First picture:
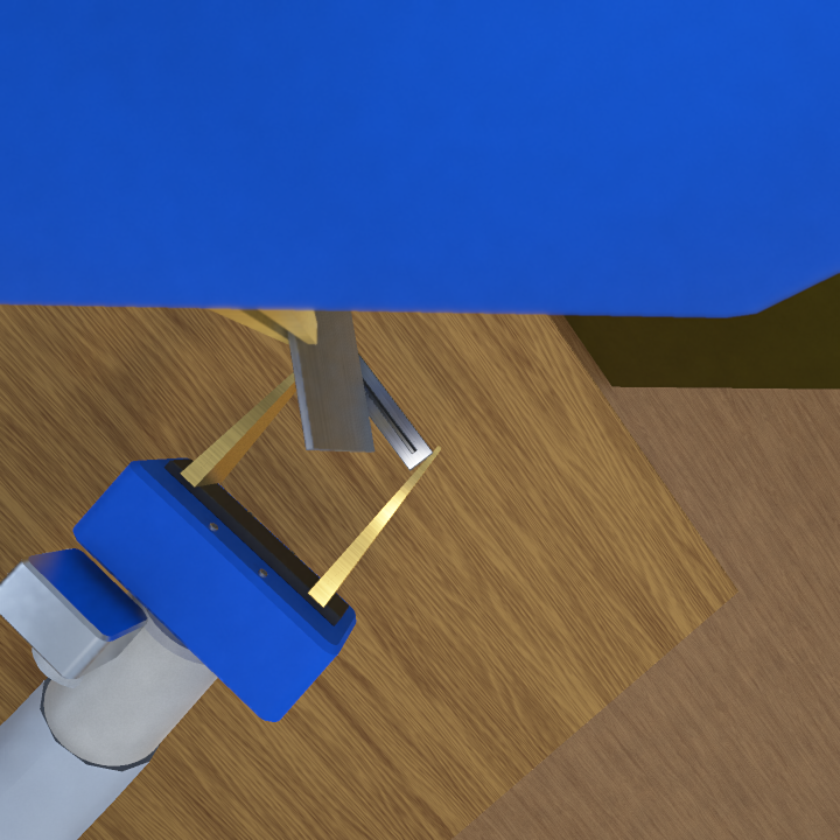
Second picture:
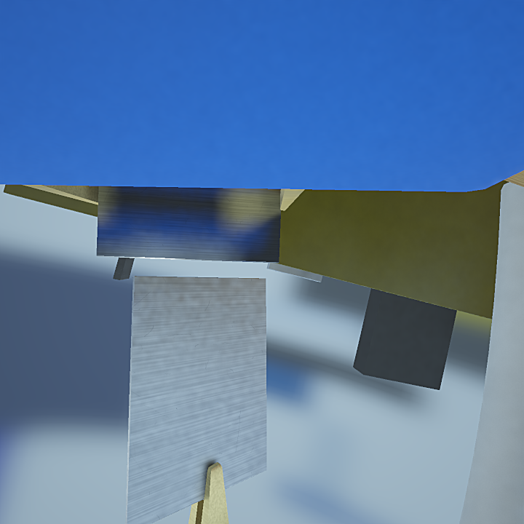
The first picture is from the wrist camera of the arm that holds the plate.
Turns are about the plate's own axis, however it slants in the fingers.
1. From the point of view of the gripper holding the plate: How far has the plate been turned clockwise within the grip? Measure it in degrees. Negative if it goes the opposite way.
-11
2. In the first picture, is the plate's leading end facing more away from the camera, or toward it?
away
